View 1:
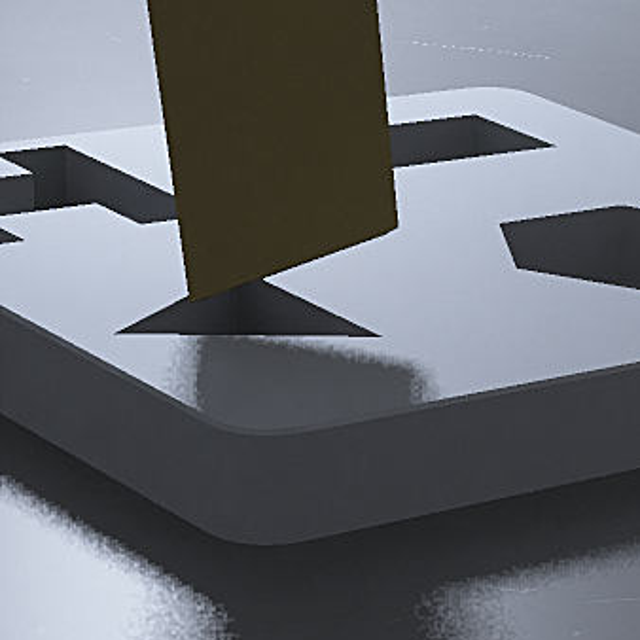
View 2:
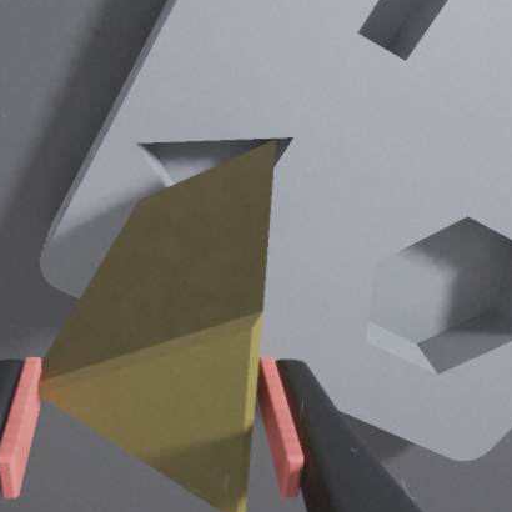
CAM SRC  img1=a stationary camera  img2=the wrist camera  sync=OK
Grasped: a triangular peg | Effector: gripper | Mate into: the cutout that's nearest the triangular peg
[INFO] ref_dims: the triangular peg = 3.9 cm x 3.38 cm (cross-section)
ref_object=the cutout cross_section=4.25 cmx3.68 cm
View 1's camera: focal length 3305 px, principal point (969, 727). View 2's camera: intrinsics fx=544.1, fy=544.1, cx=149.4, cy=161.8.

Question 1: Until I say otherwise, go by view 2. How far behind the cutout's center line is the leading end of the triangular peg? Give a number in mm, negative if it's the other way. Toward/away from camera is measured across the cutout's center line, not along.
2.1
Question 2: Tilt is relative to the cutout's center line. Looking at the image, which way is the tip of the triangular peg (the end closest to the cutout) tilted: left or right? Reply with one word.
right
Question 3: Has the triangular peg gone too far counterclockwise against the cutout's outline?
Yes
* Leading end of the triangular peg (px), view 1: (260, 244)
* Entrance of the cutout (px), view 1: (246, 312)
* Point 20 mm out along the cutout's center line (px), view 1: (246, 193)
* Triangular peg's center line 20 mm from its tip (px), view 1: (246, 133)
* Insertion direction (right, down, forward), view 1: [-0.09, 0.91, 0.41]
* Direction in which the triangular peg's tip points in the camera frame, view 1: [-0.02, 0.79, 0.61]
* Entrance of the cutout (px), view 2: (214, 182)
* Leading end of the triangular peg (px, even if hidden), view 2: (225, 206)
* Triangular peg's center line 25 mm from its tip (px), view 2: (212, 255)
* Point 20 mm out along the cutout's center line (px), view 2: (224, 214)
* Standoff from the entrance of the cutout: 11.5 mm
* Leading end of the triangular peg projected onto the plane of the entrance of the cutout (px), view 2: (219, 188)
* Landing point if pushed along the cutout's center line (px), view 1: (260, 312)
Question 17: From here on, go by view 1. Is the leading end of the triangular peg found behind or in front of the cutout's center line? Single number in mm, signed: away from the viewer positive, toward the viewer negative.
0.4
